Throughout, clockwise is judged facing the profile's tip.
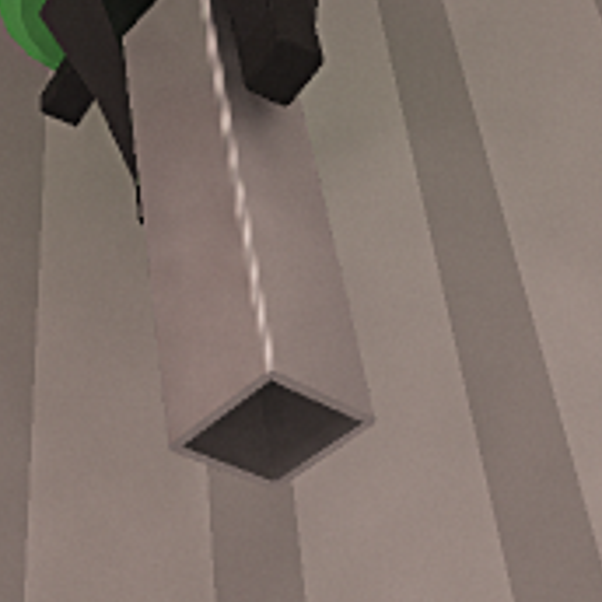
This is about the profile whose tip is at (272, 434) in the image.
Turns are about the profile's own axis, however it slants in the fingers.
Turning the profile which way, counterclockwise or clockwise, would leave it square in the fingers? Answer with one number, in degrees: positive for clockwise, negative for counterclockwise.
-9
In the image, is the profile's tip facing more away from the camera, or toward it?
toward
